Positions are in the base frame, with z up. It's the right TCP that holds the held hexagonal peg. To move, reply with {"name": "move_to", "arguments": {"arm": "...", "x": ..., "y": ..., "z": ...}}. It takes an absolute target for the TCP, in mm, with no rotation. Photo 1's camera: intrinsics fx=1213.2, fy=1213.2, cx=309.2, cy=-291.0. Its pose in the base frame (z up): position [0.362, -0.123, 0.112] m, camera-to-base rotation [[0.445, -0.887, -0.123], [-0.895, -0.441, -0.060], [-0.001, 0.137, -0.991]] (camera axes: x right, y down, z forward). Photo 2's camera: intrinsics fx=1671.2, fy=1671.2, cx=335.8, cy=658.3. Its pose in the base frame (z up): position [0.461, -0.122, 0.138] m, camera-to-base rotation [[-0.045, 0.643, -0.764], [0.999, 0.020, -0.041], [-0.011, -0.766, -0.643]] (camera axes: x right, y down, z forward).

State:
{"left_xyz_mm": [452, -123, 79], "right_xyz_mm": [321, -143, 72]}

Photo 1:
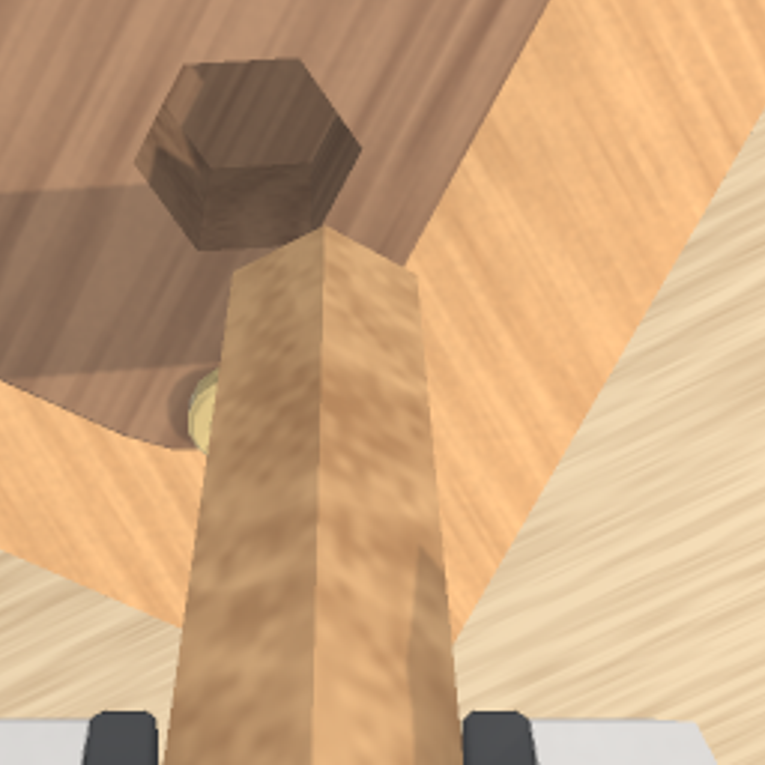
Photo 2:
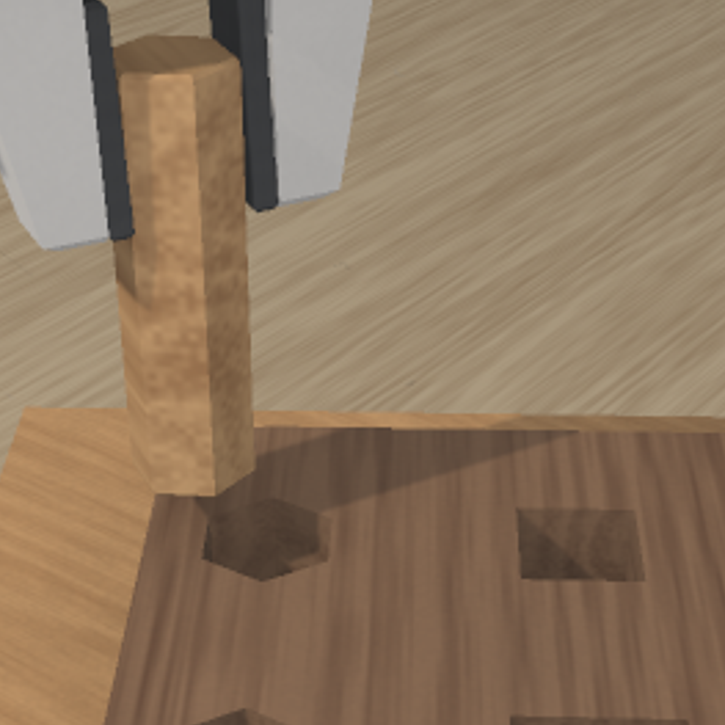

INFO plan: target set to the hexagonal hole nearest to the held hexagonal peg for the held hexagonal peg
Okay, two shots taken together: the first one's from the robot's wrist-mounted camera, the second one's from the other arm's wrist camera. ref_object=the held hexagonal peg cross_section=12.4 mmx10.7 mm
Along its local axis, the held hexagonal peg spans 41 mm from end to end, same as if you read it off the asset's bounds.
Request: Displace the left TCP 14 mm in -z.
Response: {"name": "move_to", "arguments": {"arm": "left", "x": 452, "y": -123, "z": 65}}
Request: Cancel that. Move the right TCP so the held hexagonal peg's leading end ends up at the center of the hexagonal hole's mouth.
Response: {"name": "move_to", "arguments": {"arm": "right", "x": 326, "y": -135, "z": 67}}
